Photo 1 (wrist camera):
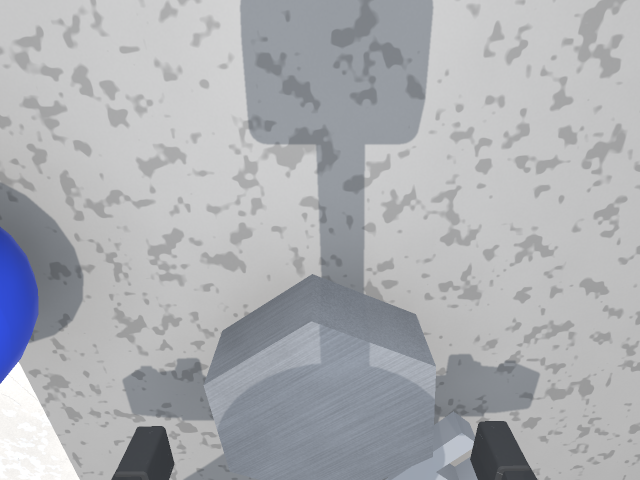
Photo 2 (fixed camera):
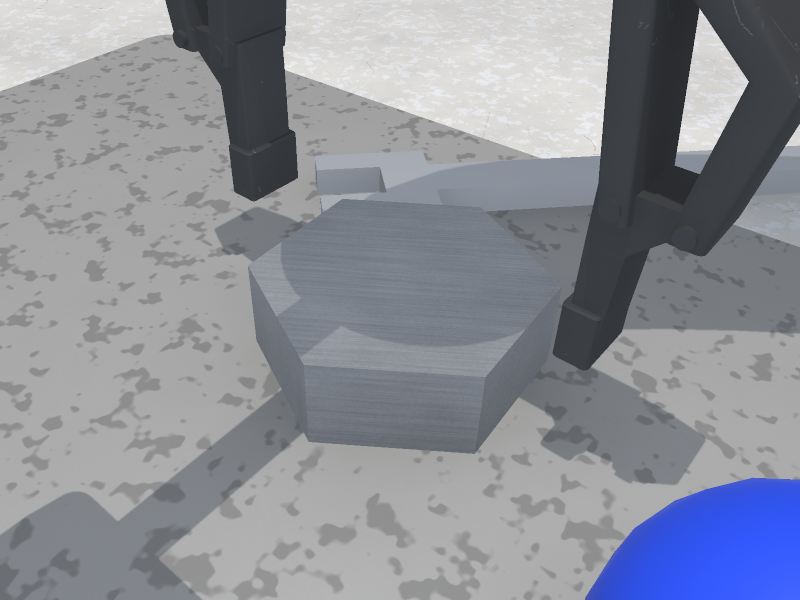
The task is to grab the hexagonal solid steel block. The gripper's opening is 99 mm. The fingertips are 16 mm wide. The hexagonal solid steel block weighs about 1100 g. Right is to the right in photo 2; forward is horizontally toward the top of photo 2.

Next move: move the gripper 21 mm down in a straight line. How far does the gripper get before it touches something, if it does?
All the way
